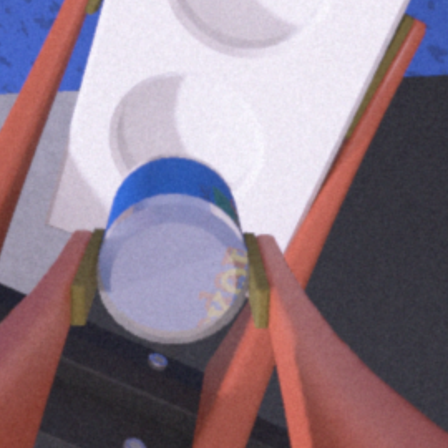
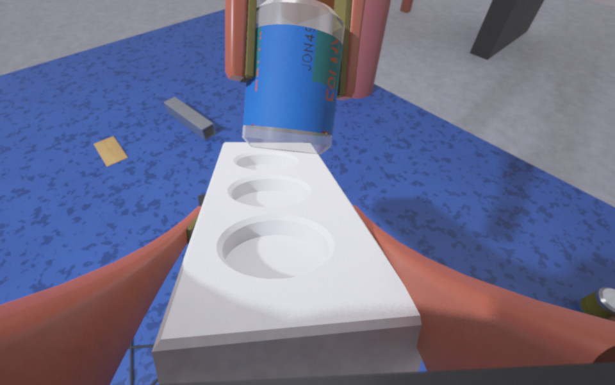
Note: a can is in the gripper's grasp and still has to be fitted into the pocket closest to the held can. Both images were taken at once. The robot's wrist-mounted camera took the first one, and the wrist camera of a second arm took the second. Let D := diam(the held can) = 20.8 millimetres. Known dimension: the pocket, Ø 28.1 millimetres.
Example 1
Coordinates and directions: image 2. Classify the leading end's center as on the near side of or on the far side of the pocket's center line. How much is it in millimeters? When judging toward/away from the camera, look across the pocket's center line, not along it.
0.8 mm to the far side
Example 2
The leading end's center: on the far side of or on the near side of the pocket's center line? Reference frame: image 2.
far side
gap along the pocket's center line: 24.5 mm
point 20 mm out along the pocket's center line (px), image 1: (166, 195)
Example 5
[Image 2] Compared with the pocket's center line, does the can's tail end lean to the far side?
yes
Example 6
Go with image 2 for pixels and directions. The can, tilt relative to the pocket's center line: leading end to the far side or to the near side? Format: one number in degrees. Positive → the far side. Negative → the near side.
-15
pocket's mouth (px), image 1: (185, 146)
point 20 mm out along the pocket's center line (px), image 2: (277, 169)
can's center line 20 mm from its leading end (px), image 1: (173, 253)
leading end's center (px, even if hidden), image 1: (174, 209)
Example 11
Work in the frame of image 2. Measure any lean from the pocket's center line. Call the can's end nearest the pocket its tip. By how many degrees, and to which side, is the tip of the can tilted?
5° to the left
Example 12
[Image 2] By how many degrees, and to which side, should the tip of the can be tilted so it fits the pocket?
5° to the right
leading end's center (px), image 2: (286, 150)
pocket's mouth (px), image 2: (276, 241)
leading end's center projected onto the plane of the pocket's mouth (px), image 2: (284, 239)
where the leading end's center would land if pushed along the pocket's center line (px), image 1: (196, 147)
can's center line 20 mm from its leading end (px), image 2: (294, 62)
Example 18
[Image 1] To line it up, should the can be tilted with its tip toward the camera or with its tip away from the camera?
Tilt it 14° with its tip toward the camera.
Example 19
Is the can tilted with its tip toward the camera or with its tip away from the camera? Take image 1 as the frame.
It's tilted 14° with its tip away from the camera.
